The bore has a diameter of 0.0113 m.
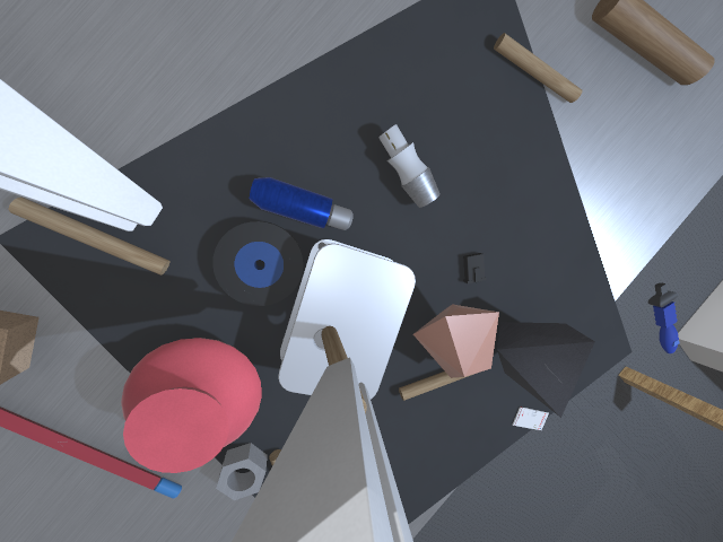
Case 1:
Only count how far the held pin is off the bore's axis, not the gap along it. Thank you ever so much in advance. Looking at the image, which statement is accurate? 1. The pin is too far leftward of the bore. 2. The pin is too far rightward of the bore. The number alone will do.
2
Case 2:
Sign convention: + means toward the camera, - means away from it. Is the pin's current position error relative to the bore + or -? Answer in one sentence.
The error is +.
